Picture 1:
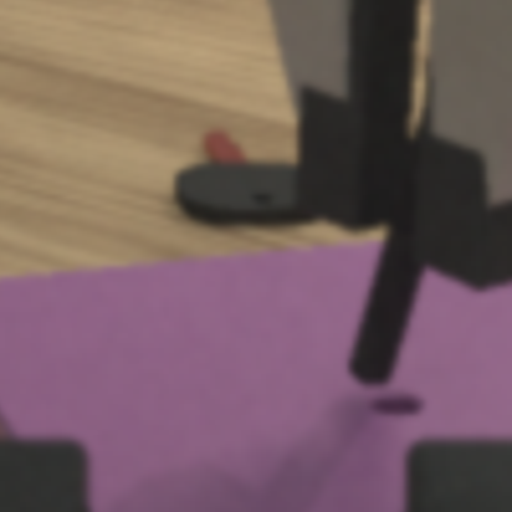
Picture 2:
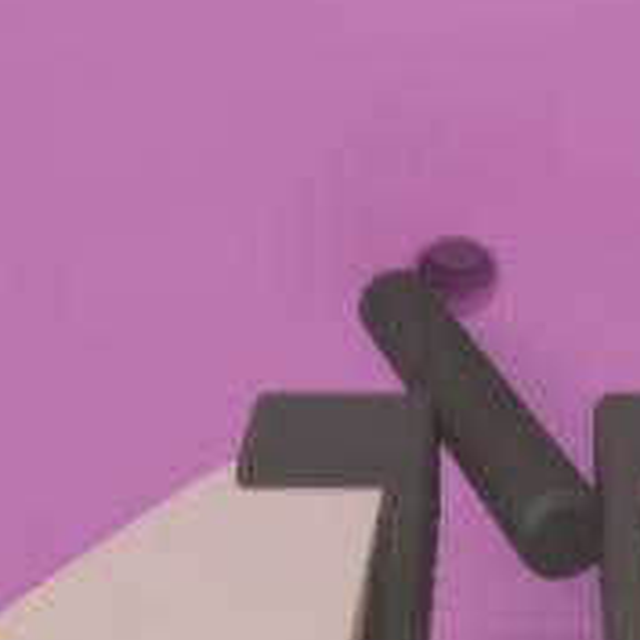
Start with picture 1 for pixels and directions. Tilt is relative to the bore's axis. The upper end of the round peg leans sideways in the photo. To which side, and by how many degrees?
Right, 10°

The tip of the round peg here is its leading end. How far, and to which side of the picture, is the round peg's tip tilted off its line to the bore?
10° to the left

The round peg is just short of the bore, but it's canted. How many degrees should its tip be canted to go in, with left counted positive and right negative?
-10°

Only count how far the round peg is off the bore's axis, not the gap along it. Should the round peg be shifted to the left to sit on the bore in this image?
No

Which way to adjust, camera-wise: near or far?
Near.

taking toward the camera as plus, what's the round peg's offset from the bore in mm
-2 mm

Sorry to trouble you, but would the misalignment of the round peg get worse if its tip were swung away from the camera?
Yes
